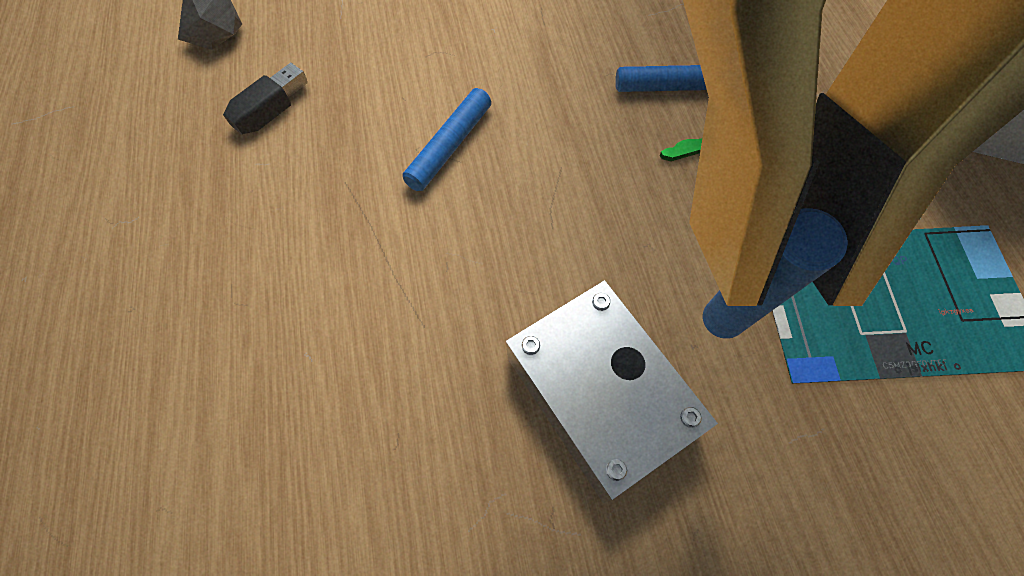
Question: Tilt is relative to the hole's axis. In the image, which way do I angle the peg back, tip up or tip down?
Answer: Tip down
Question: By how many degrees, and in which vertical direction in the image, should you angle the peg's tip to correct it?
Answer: 7.5° down
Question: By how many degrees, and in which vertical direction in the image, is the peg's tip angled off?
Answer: 7.5° up
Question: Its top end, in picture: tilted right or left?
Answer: left
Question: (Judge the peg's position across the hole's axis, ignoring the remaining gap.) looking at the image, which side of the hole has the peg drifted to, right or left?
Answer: right
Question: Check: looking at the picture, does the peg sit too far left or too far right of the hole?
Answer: Too far right
